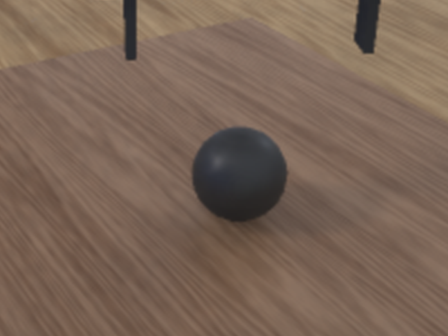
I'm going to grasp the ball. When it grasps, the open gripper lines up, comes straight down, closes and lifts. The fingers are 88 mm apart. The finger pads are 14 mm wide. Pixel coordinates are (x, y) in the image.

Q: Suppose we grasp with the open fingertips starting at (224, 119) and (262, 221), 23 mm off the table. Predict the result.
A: It's held firmly, and lifts cleanly.
